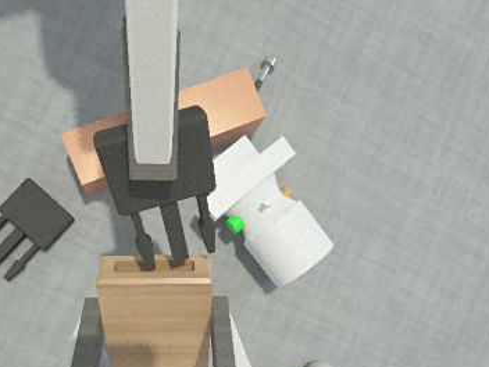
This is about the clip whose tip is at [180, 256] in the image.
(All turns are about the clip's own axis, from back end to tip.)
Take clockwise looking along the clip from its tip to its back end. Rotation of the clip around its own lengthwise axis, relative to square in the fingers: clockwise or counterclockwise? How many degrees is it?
7° clockwise
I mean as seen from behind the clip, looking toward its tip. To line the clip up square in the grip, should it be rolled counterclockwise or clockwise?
Clockwise
